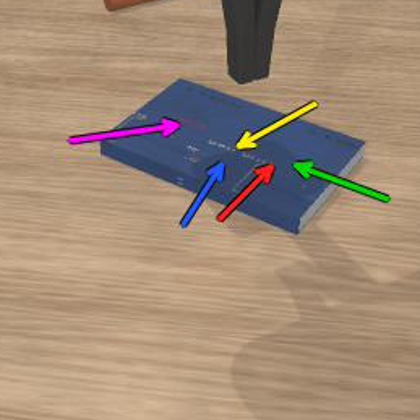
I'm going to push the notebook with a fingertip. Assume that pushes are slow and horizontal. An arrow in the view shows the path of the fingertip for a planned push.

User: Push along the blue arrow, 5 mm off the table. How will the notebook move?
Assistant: It slides along with almost no turn.
